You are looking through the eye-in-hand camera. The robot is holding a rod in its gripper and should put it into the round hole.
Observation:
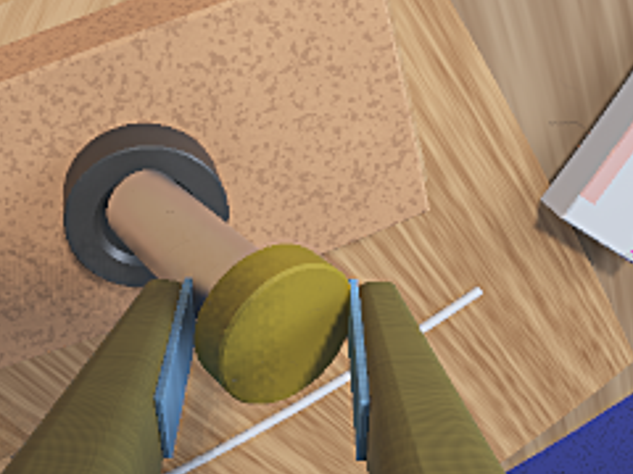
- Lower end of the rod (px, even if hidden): (138,201)
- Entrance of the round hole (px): (147,221)
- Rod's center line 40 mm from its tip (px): (258,310)
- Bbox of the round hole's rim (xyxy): [100, 180, 193, 260]
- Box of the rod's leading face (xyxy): [112, 176, 163, 227]
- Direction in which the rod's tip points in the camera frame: [-0.60, -0.27, 0.75]
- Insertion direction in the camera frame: [-0.29, -0.36, 0.89]
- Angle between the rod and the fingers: 37 degrees
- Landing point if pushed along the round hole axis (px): (136,190)
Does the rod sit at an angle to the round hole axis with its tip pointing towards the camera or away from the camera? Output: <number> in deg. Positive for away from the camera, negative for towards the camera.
0
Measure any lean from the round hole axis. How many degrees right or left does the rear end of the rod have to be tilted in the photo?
20° left.
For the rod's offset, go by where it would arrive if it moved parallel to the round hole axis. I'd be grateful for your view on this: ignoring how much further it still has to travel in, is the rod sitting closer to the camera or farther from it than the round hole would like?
closer
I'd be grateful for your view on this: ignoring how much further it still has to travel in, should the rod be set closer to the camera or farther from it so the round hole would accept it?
farther
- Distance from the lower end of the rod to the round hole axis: 7.4 mm
